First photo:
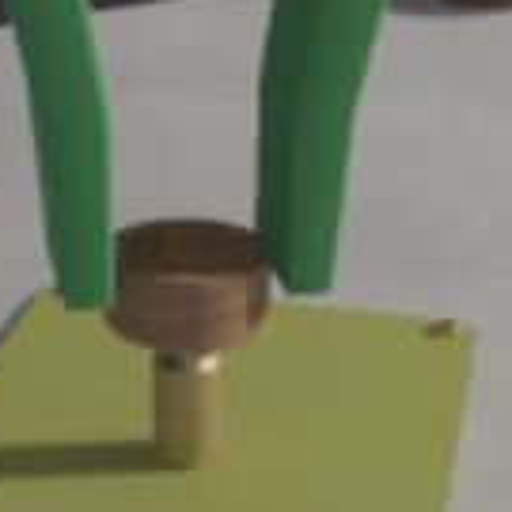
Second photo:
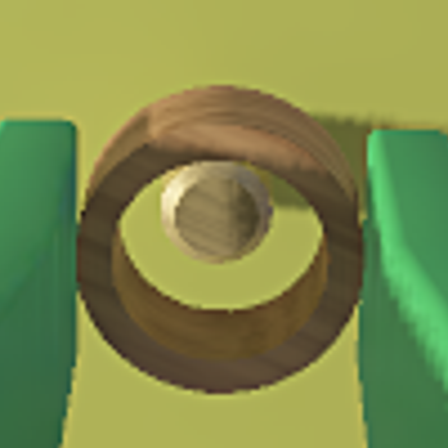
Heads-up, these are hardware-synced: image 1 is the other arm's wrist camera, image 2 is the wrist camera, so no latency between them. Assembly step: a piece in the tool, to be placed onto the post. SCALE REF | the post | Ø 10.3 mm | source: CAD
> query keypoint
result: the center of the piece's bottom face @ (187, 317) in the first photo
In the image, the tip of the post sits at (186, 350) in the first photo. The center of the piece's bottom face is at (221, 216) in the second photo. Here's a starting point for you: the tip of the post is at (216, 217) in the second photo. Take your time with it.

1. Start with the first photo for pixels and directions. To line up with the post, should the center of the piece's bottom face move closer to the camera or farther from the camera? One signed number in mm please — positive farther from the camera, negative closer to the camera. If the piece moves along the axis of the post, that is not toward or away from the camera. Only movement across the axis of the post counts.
+2.8
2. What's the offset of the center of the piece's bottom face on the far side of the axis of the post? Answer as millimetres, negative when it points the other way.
-2.8
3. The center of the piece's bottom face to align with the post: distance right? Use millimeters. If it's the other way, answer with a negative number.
-0.1
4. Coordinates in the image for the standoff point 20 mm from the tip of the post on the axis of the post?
(187, 225)
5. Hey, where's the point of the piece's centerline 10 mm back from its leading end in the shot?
(187, 254)
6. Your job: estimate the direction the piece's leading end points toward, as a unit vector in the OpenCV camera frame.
[-0.05, 0.87, 0.50]
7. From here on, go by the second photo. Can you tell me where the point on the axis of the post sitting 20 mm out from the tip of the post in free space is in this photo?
(213, 304)
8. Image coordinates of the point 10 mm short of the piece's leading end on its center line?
(220, 259)
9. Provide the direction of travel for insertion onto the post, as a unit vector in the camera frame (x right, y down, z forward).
[0.01, -0.38, 0.92]
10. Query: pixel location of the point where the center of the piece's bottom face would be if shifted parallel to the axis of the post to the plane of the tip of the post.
(222, 189)
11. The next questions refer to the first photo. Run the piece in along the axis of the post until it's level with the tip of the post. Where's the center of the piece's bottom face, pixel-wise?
(186, 359)
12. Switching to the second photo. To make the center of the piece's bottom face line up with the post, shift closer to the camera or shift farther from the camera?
Farther
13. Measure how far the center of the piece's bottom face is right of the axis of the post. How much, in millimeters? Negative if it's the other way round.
+0.5
